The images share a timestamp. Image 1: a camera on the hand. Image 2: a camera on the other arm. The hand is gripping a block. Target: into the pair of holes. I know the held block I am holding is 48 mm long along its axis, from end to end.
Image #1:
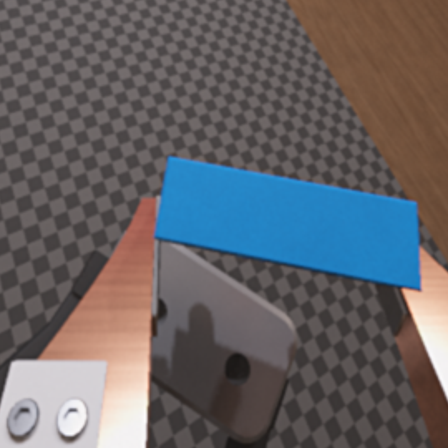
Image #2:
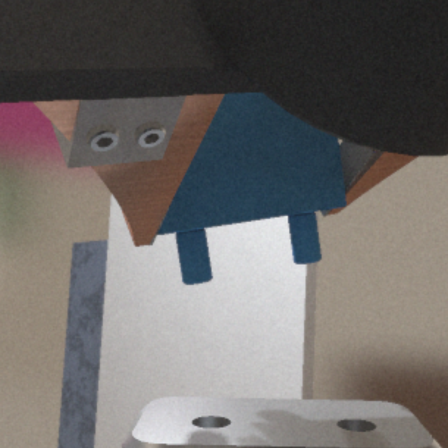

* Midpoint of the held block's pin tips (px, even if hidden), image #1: [250, 229]
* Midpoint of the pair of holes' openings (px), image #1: [195, 340]
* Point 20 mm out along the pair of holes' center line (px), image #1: [210, 359]
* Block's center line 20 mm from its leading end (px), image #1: [262, 226]
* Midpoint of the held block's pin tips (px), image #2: [254, 272]
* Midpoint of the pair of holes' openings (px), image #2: [284, 423]
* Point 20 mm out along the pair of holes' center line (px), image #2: [286, 326]
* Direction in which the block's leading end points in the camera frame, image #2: [0.14, 0.98, 0.11]
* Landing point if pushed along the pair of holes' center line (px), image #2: [251, 383]
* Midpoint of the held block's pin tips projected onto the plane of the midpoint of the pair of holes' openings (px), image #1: [225, 227]
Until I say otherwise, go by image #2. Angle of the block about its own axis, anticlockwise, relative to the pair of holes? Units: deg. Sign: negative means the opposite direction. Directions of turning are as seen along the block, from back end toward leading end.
20
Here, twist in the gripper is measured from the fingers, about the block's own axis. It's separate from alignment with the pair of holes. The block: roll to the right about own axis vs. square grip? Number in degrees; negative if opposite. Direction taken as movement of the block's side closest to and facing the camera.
-10
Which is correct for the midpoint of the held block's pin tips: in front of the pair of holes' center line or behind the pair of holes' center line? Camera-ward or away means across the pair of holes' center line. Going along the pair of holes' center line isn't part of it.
Behind
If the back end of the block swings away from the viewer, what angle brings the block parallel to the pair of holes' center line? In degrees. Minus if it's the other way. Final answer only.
2
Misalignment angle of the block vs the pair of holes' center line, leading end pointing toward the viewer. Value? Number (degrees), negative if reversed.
-2
